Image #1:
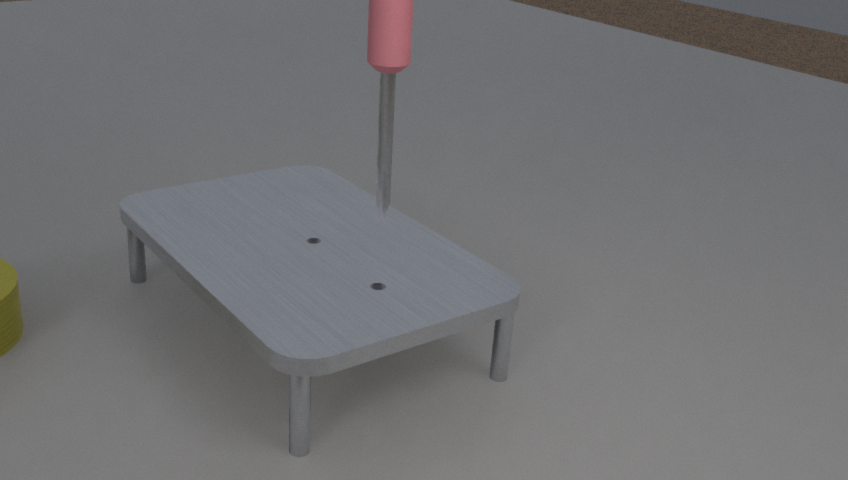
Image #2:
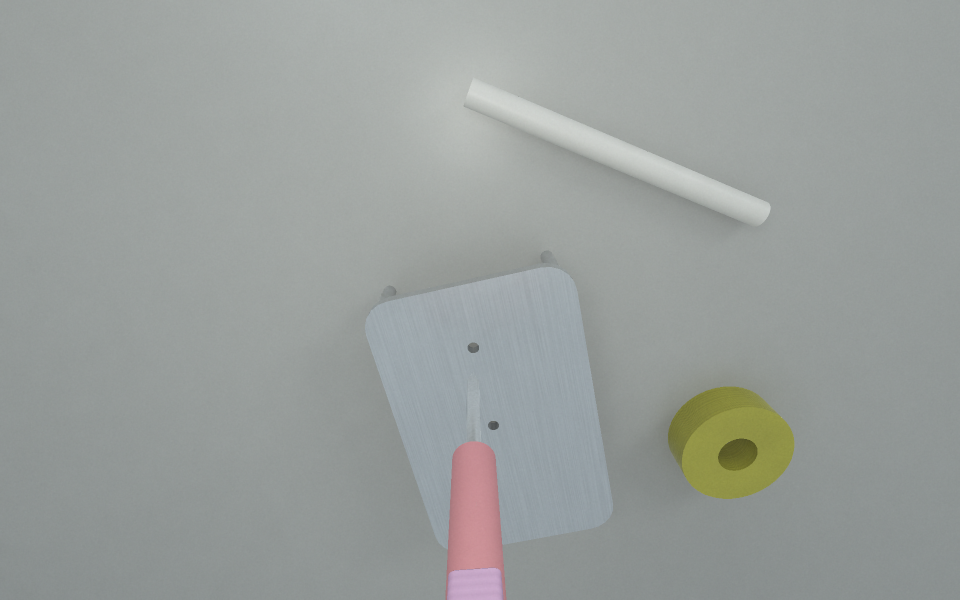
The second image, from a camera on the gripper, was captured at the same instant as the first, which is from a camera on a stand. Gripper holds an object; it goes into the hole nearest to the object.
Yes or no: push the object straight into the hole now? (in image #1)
Yes. It's lined up and straight, so guide it straight in.
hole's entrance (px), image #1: (378, 286)
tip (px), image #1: (381, 222)
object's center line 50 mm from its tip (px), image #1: (390, 25)
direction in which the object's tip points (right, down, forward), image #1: [-0.06, 0.91, 0.41]
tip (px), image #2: (472, 373)
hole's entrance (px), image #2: (473, 347)
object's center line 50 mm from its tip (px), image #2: (474, 484)
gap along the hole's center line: 18 mm
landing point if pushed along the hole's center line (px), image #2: (472, 347)
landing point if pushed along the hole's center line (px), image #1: (378, 286)
